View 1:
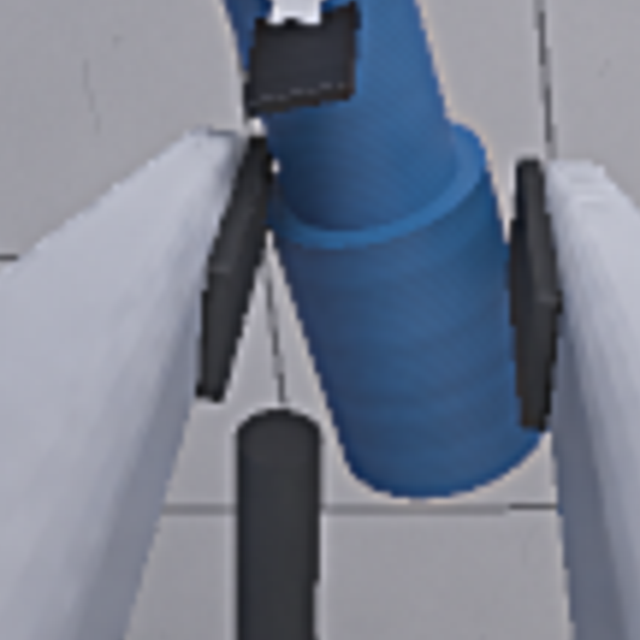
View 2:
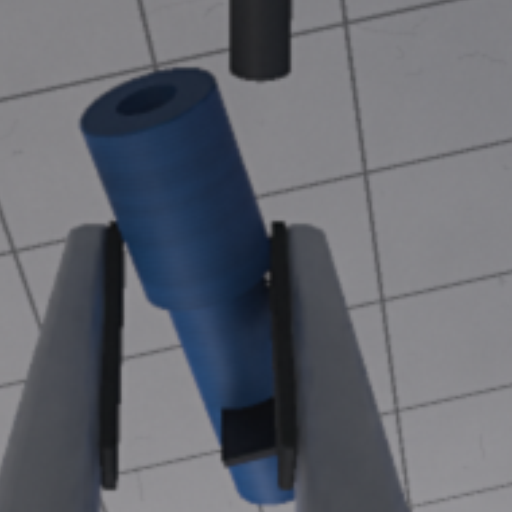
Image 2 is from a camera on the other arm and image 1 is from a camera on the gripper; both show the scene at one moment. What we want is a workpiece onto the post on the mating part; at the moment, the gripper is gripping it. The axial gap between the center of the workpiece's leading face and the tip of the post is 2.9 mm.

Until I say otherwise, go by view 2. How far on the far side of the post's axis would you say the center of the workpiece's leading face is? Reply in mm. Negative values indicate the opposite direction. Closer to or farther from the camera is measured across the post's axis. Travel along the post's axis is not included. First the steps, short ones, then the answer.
View 2: leading end at (146, 99), post at (260, 69)
View 1: leading end at (447, 429), post at (279, 437)
Let g be the gap along the axis, d the offset away from view 2's camera, and s the offset to the right in view 2
s ≈ -12.6 mm
In view 2 it looks 3.3 mm out along the axis: 0.93 g - 0.38 d - 0.01 s = 3.3
In view 1 it looks 0.9 mm out along the axis: 0.77 g + 0.64 d + 0.04 s = 0.9
Solving: g = 2.9 mm, d = -1.3 mm
So: -1.3
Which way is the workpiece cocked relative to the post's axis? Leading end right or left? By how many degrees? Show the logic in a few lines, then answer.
Leading end at (146, 99)
30 mm back along its center line: (226, 320)
If it were straight, that would be at (154, 329)
The difference has a component of 71.9 px right
At about 8.3 px/mm, that's 71.9 / 8.3 = 8.7 mm
Its rear end leans asin(8.7 / 30) = 17° that way, so its leading end points left
So: 17 deg left
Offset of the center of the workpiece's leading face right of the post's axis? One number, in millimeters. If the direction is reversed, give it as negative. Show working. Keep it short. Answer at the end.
Leading end at (146, 99), post at (260, 69)
Gap along the axis ≈ 2.9 mm
Pushed straight on, it lands at (145, 75)
Its miss has a component of 114.5 px left
Scale that way ≈ 9.06 px/mm
Offset = 114.5 / 9.06 = 12.6 mm
So: -12.6
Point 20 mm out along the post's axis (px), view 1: (286, 220)
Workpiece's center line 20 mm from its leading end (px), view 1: (383, 214)
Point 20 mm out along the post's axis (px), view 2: (259, 229)
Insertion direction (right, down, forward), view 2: [0.00, -0.86, -0.51]
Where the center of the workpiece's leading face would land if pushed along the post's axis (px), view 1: (444, 459)
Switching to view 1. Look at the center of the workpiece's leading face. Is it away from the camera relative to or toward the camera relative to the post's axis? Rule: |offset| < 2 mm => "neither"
neither
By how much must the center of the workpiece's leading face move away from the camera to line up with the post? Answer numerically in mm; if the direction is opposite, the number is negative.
1.5
